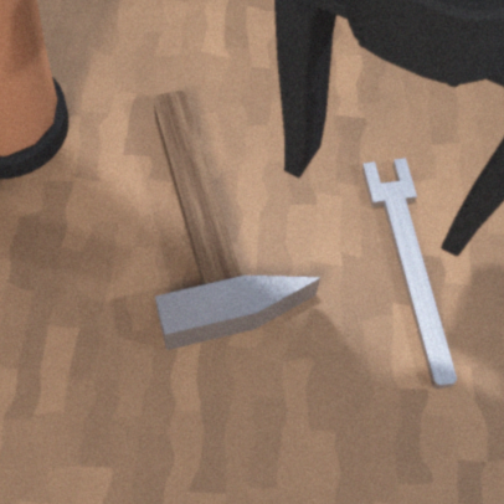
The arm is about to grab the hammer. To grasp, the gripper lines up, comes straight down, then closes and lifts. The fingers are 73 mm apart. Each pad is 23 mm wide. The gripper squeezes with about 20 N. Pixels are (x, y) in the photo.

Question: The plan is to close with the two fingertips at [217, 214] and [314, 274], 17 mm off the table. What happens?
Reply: A finger hits the hammer on the way in.
